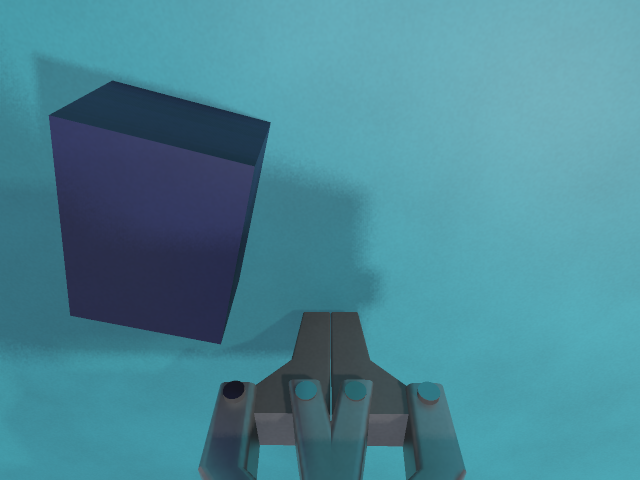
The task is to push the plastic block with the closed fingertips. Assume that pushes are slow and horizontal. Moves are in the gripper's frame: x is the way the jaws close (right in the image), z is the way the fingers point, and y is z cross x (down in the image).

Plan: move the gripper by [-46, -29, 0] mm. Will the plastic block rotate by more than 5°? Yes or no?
Yes

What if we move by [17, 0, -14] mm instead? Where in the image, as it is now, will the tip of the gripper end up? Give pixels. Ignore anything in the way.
[399, 370]
